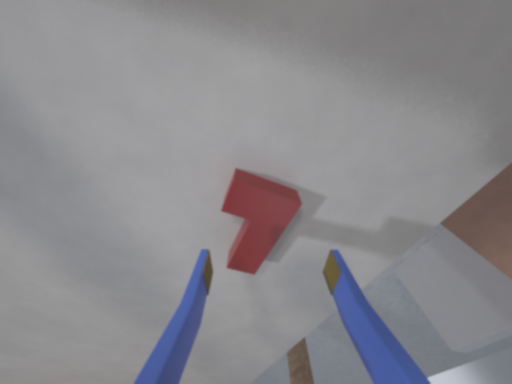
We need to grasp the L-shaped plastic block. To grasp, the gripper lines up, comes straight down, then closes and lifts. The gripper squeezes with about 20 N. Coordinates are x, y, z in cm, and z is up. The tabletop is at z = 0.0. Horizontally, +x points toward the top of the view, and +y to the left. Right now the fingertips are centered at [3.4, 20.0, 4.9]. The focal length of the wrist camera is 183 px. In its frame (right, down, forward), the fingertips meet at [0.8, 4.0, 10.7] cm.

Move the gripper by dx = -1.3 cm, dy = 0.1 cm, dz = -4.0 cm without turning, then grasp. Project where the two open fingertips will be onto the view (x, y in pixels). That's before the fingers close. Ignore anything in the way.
[221, 229] and [304, 229]

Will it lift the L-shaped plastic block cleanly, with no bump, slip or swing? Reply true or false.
true

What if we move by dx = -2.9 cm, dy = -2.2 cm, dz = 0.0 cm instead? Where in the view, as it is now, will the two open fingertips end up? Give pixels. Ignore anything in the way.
[250, 289] and [350, 288]

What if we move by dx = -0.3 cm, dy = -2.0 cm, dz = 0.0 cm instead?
[246, 264] and [358, 264]
